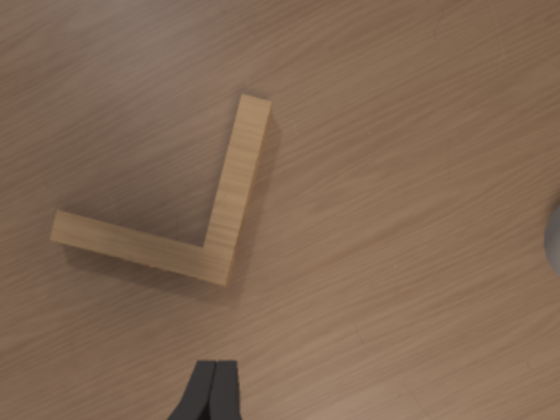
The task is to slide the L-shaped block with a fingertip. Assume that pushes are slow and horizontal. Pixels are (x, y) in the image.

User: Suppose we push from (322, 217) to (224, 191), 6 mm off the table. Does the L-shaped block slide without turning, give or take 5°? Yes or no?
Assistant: No
